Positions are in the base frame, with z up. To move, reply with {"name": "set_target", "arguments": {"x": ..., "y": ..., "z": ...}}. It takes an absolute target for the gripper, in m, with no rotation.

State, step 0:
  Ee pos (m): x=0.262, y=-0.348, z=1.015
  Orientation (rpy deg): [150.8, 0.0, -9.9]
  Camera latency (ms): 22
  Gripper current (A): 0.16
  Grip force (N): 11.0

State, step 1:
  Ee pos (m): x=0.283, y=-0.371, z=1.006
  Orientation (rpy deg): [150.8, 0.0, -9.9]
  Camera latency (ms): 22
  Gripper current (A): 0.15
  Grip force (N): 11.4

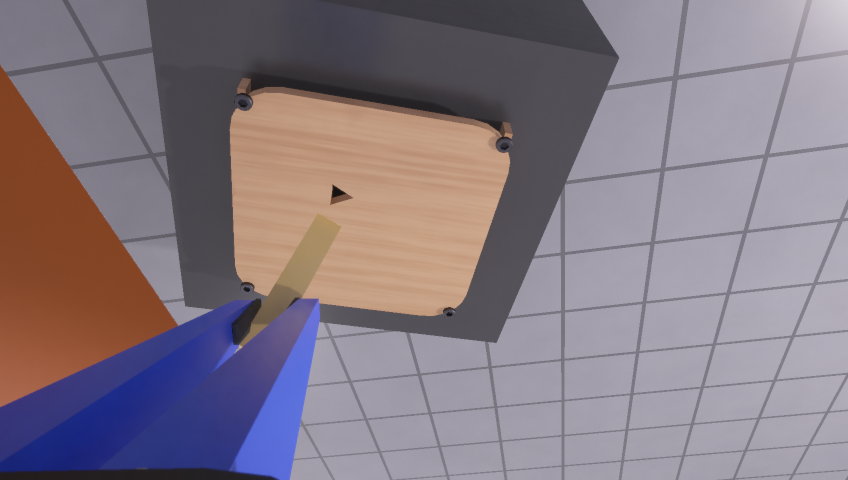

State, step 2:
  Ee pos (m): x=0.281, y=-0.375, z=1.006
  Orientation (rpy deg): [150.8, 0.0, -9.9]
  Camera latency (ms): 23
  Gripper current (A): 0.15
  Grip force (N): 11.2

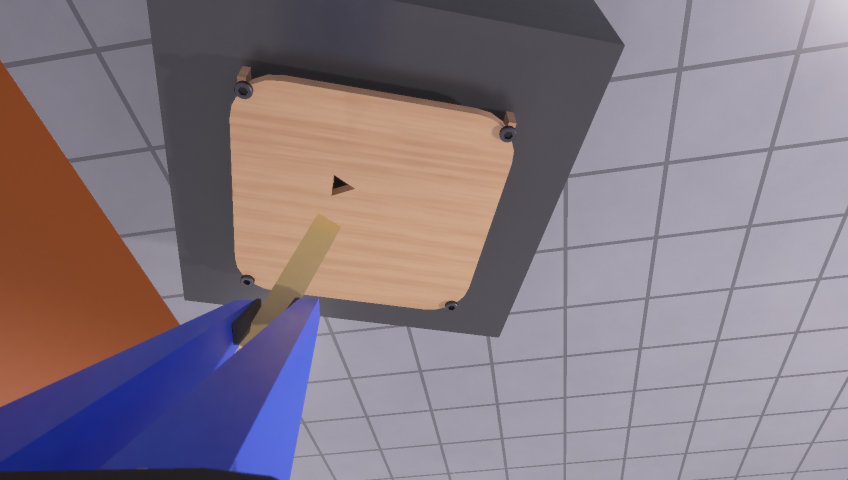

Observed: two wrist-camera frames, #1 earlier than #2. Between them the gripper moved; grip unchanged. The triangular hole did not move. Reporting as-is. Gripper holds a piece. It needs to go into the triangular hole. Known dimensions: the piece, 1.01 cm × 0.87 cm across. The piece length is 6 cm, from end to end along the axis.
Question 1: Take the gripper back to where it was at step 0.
{"name": "set_target", "arguments": {"x": 0.262, "y": -0.348, "z": 1.015}}
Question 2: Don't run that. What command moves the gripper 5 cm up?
{"name": "set_target", "arguments": {"x": 0.281, "y": -0.375, "z": 1.056}}
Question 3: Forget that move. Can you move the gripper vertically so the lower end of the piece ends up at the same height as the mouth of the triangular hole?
{"name": "set_target", "arguments": {"x": 0.281, "y": -0.375, "z": 0.986}}
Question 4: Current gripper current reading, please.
0.15 A
